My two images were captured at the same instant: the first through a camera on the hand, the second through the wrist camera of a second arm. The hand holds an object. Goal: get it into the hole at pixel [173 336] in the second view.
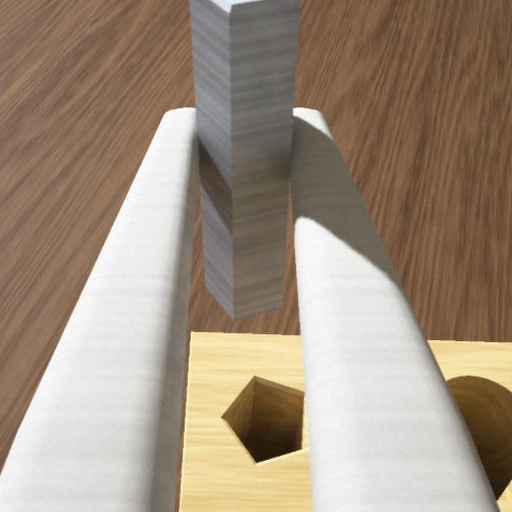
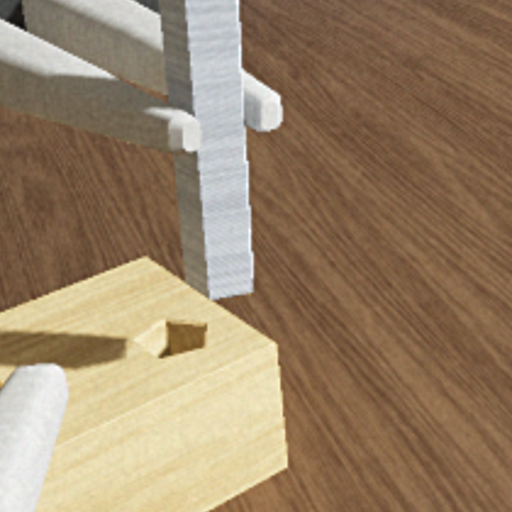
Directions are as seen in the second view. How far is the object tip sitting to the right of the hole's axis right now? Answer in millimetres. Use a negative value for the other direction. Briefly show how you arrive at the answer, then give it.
Tip at (222, 285), hole at (173, 336)
Gap along the axis ≈ 17.9 mm
Pushed straight in, it lands at (231, 355)
Its miss has a component of 54.7 px to the right
Scale that way ≈ 4.45 px/mm
Offset = 54.7 / 4.45 = 12.3 mm
Final answer: +12.3
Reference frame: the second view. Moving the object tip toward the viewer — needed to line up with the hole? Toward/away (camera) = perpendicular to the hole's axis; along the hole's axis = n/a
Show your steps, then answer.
The second view: tip at (222, 285), hole at (173, 336)
The first view: tip at (247, 290), hole at (270, 418)
Let g be the gap along the axis, d the offset away from the second view's camera, and s the offset to the right in the second view
s ≈ 12.3 mm
In the second view it looks 9.1 mm out along the axis: 0.85 g + 0.53 d - 0.02 s = 9.1
In the first view it looks 21.1 mm out along the axis: 0.47 g - 0.84 d + 0.28 s = 21.1
Solving: g = 17.9 mm, d = -11.0 mm
Final answer: No
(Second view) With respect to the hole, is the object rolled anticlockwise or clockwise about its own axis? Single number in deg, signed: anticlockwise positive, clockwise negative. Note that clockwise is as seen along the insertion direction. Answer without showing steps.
0
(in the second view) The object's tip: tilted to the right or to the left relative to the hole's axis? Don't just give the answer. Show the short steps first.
Tip at (222, 285)
50 mm back along its center line: (205, 43)
If it were straight, that would be at (192, 46)
The difference has a component of 13.8 px to the right
At about 5.49 px/mm, that's 13.8 / 5.49 = 2.5 mm
Its tail end leans asin(2.5 / 50) = 3° that way, so its tip points to the left
Final answer: Left
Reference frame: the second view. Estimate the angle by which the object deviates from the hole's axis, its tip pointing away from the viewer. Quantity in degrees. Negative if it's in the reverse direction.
-2
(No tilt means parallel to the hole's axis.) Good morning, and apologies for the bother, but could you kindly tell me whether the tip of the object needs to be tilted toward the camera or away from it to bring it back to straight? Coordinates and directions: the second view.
Away
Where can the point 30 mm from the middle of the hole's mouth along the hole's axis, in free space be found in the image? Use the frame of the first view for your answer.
(285, 325)
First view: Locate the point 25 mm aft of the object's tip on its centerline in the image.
(247, 196)
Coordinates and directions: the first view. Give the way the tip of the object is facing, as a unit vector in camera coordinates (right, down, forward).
[0.00, 0.76, 0.65]
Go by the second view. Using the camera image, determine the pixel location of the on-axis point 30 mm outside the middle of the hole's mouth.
(153, 218)
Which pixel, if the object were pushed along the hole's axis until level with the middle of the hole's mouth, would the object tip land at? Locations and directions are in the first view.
(241, 343)
